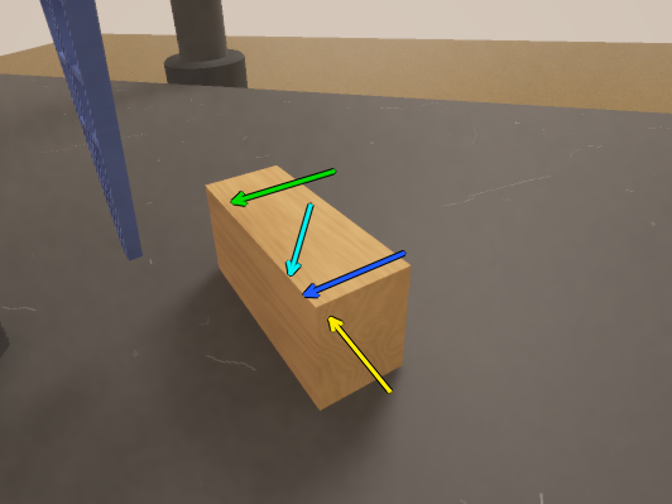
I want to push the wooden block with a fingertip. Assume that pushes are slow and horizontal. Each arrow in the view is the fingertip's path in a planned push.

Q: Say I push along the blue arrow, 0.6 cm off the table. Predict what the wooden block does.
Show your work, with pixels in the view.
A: The push goes from [403, 253] to [305, 294].
In the view, it goes mostly left.
The center of mass is at [294, 267]. Projected to the push's height, it's at [296, 298].
The push's line passes through the center of mass.
Pushing left, through the center of mass, slides it with almost no turn.
Answer: It slides along with almost no turn.
